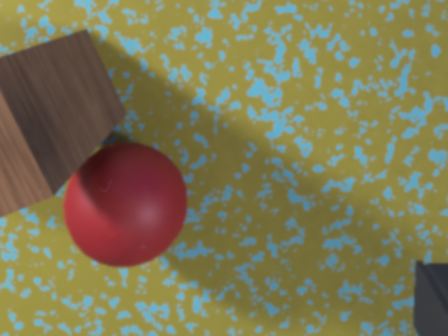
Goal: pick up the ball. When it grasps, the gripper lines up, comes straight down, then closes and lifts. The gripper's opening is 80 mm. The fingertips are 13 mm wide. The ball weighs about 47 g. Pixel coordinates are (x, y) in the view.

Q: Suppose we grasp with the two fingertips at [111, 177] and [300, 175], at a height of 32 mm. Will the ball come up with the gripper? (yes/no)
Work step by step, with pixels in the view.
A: Way in: a finger hits the ball at [99, 210].
Answer: no
